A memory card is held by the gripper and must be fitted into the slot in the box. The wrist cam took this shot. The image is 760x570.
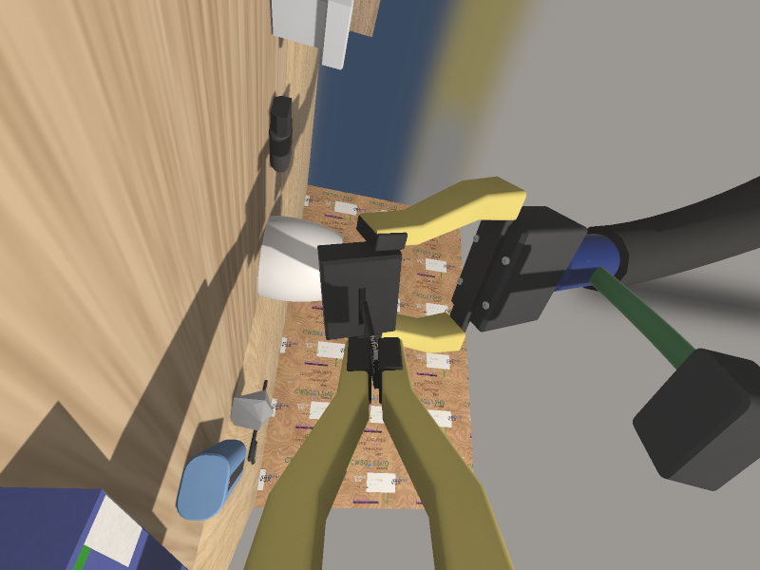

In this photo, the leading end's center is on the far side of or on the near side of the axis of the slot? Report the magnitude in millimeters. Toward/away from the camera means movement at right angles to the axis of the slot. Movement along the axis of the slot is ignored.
1.9 mm to the near side
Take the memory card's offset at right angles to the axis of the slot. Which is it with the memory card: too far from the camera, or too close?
Too close to the camera, 1.9 mm.
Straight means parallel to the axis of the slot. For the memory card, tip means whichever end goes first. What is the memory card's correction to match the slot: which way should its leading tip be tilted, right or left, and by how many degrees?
Left, 2 degrees
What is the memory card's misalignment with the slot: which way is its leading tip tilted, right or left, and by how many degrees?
Right, 2 degrees
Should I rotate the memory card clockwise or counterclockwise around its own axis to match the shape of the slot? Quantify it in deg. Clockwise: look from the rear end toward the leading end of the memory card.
2 degrees clockwise
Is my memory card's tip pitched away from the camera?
Yes.
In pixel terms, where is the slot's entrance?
[361, 307]
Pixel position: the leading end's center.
[365, 320]
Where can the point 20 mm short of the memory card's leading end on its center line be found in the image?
[371, 349]
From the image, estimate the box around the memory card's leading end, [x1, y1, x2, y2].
[362, 300, 368, 338]
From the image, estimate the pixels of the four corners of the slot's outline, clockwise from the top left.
[358, 289], [364, 288], [364, 324], [358, 325]
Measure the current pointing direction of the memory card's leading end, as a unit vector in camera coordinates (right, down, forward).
[-0.17, -0.58, 0.79]
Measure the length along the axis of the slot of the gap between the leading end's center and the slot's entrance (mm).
11.5
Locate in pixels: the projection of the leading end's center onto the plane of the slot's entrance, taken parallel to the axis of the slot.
[361, 305]
